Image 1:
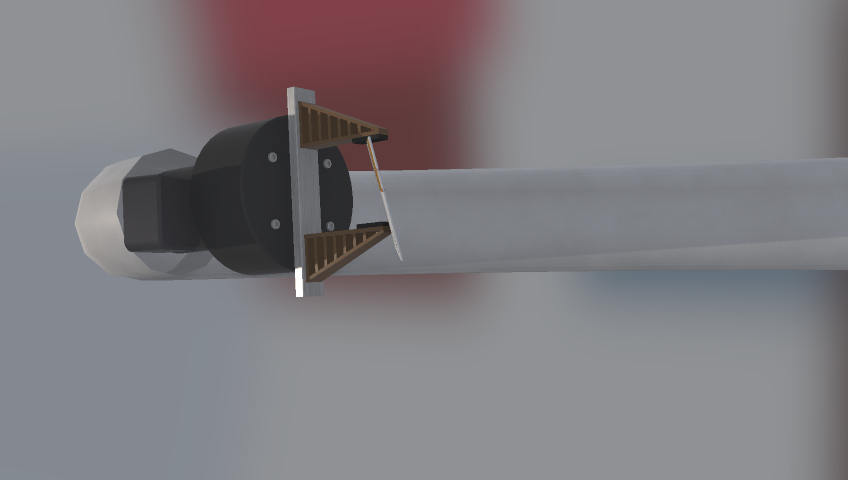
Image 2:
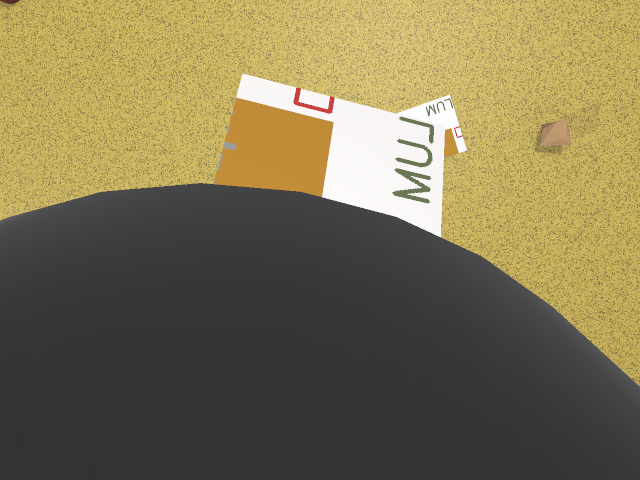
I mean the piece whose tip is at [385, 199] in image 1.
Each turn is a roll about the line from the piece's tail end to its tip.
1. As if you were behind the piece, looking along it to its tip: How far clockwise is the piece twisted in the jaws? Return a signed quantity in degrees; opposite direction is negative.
12.4
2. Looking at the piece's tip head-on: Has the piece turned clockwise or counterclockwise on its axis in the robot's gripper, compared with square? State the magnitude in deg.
counterclockwise, 12.4°
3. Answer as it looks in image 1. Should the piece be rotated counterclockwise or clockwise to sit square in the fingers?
clockwise
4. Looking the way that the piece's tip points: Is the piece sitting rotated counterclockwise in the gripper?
no
